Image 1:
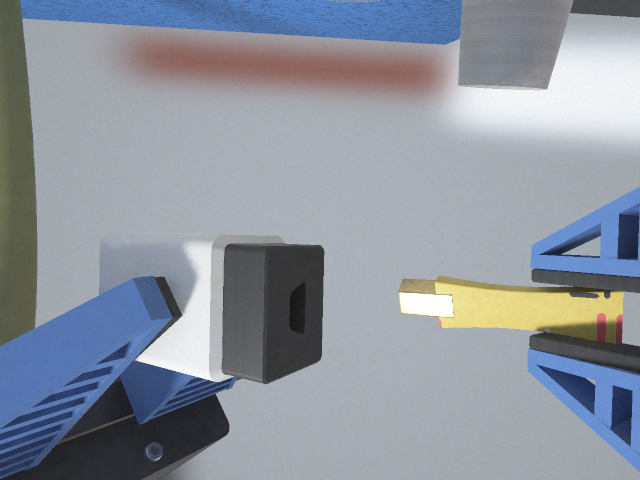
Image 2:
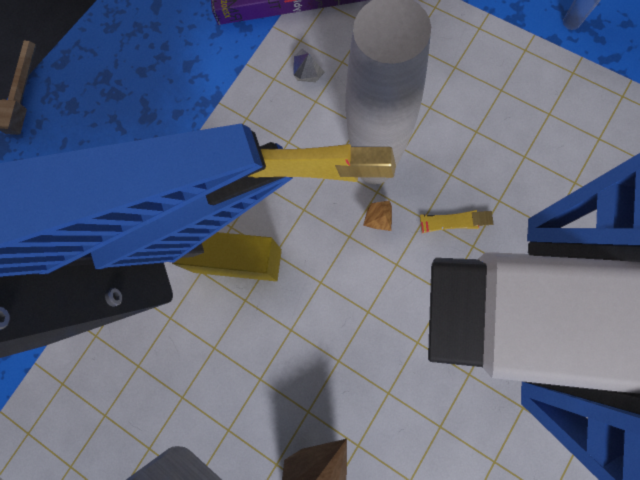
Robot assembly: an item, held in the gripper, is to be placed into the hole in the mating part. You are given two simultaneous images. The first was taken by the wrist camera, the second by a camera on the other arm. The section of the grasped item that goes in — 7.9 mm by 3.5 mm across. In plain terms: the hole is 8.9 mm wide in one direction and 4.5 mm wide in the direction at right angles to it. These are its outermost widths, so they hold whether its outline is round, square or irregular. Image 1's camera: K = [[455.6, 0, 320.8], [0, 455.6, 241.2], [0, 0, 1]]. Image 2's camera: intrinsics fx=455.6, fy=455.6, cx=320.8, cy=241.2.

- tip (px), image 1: (402, 298)
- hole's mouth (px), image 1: (297, 309)
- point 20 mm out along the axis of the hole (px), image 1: (412, 324)
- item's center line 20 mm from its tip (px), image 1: (505, 306)
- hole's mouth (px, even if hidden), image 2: (431, 304)
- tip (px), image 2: (393, 164)
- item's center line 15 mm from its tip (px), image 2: (318, 163)
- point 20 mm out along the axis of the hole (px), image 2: (328, 297)
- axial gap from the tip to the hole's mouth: 8.0 mm
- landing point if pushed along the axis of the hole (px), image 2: (436, 163)
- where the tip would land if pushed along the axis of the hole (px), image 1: (367, 295)
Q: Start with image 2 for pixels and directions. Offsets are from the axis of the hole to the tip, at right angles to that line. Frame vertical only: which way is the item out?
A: Toward the top
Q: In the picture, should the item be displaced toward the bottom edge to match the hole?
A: Yes
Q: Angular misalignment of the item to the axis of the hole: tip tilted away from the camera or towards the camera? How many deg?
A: 1.4° towards
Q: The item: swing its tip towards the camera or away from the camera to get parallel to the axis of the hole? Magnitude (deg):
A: 1.4° away
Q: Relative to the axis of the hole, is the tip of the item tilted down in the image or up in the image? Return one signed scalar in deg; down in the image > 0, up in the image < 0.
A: 1.1
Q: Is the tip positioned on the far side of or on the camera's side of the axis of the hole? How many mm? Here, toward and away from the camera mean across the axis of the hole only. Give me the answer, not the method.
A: 0.2 mm to the camera's side
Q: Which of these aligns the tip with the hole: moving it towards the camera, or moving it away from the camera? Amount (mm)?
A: 0.2 mm away
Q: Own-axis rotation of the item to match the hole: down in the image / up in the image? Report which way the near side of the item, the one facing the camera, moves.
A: down
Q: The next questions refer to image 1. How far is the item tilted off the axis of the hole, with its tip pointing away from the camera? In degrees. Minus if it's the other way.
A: -0.9
